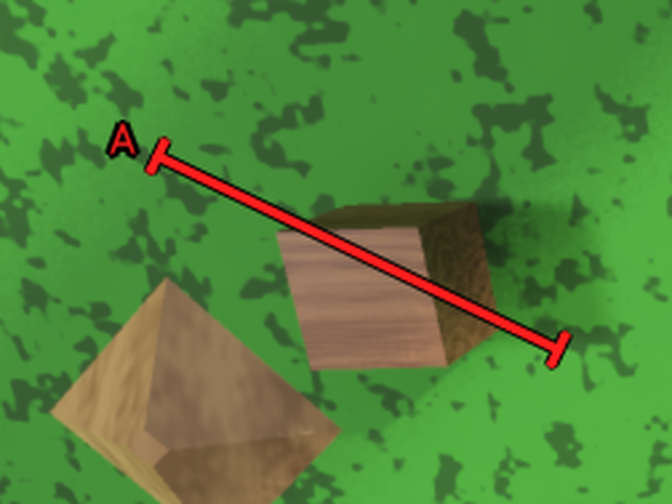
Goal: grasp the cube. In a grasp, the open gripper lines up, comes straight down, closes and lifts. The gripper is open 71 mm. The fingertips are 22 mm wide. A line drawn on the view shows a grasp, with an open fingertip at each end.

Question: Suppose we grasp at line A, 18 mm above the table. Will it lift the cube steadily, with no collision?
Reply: Yes
